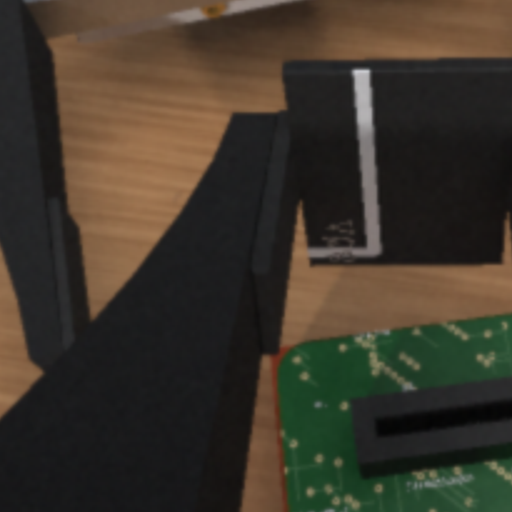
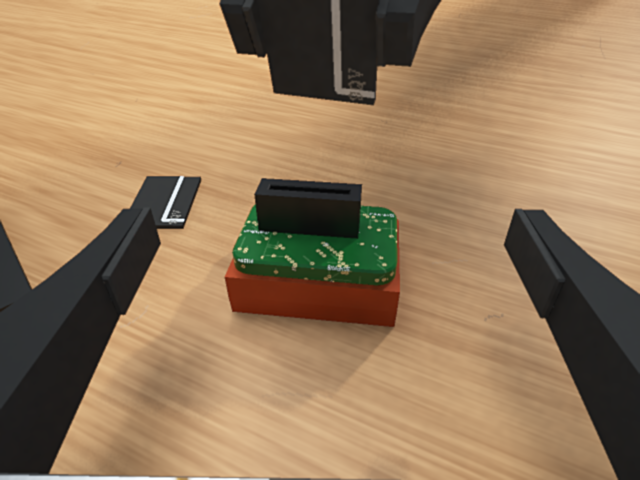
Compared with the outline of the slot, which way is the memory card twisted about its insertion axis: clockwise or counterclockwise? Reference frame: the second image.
It's twisted clockwise.
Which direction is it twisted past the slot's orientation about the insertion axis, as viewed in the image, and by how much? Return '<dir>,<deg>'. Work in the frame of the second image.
clockwise,8
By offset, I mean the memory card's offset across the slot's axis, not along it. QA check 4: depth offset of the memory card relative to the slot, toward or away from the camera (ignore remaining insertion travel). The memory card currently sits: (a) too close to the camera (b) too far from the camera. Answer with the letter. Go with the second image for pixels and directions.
a
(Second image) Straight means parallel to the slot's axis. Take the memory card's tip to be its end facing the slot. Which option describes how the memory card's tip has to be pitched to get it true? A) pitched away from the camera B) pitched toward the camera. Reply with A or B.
B
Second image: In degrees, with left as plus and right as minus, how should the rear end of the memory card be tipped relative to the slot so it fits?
-3°
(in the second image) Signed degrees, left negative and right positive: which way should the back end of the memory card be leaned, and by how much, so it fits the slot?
+3°
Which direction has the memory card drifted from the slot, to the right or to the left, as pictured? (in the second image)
It has drifted to the right.
